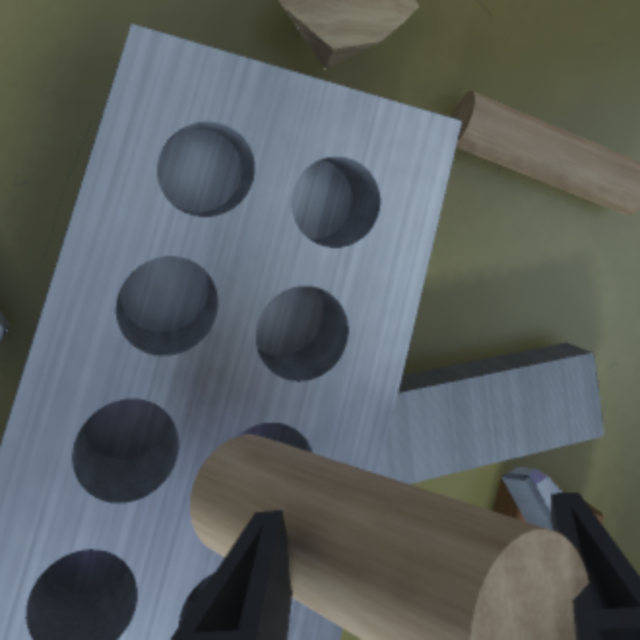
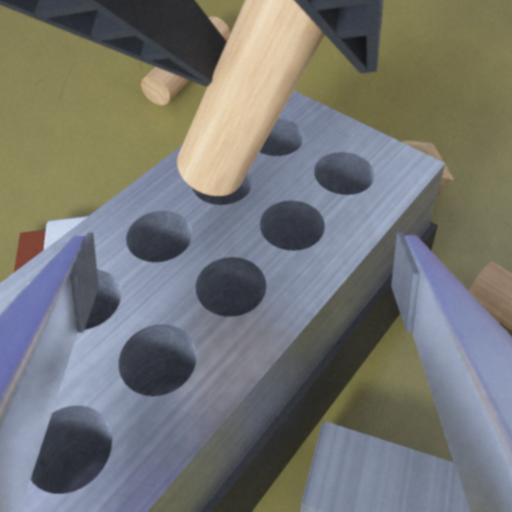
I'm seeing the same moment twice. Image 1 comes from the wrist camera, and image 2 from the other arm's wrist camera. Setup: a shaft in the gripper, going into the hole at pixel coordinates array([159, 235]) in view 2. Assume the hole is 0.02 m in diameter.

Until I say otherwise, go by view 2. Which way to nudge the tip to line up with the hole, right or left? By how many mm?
Left, 16 mm
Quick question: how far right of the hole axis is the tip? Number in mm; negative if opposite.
16
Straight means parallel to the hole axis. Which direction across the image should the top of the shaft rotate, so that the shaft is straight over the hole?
Left
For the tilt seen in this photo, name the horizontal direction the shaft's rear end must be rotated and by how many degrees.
Left, 19.8°
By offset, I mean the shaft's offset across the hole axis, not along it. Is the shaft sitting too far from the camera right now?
No
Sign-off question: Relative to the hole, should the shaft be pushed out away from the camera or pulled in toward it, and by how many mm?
Out away from the camera, 9 mm
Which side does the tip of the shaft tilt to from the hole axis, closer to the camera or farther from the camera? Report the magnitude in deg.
Farther, 8.1 degrees
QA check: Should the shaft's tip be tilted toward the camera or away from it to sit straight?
The tip should be tilted 8.1° toward the camera.
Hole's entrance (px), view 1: (126, 450)
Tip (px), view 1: (241, 493)
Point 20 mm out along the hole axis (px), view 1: (123, 486)
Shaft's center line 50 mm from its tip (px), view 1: (437, 581)
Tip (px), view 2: (210, 167)
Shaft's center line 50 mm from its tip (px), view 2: (283, 21)
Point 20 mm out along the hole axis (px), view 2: (151, 190)
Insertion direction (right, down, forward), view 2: [0.01, 0.75, 0.66]
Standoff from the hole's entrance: 35 mm
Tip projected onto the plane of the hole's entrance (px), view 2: (217, 251)
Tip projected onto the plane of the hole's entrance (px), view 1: (223, 431)
